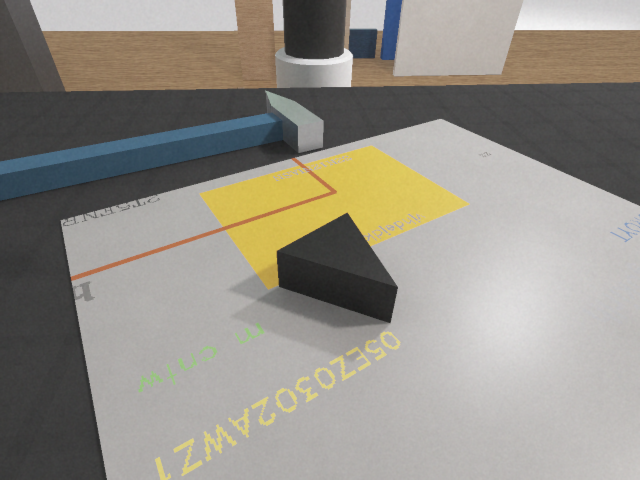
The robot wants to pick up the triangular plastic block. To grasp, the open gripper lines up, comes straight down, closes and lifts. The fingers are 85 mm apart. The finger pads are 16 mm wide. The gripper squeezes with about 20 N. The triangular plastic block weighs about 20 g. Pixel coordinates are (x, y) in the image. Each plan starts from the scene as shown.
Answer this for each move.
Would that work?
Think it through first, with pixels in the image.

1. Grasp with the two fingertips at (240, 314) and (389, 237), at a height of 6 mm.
Way in: clear.
The fingers overlap it by 16 mm from their tips.
Width at the pads: 40 mm
Once gripped, the pads press on it about 25° from head-on.
Weight: about 20 g
Center of mass: (337, 265), 6 mm horizontally from the middle of where it's gripped
The pads can hold that.
Answer: Yes.

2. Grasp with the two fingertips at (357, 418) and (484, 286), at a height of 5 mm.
Way in: clear.
Between the pads: nothing. They close 10 mm to the side of it.
Answer: No.

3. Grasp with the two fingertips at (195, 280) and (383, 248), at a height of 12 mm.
Way in: clear.
The fingers overlap it by 10 mm from their tips.
Width at the pads: 38 mm
Once gripped, the pads press on it head-on.
Weight: about 20 g
Center of mass: (337, 265), 8 mm horizontally from the middle of where it's gripped
The pads can hold that.
Answer: Yes.

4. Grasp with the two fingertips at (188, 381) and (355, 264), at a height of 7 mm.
Way in: a finger hits the triangular plastic block at (345, 231).
Answer: No.
